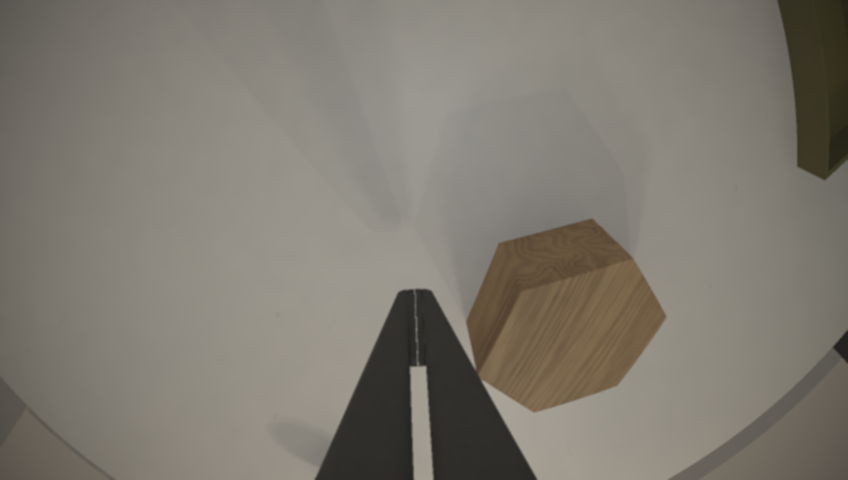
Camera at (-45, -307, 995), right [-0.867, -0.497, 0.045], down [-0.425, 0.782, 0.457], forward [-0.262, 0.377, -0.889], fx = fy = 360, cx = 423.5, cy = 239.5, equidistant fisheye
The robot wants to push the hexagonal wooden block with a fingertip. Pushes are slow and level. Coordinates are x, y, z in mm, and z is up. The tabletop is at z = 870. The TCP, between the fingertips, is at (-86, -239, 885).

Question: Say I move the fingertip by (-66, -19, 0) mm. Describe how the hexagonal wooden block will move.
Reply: It slides along with almost no turn.

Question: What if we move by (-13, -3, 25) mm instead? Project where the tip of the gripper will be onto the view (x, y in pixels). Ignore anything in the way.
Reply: (454, 345)
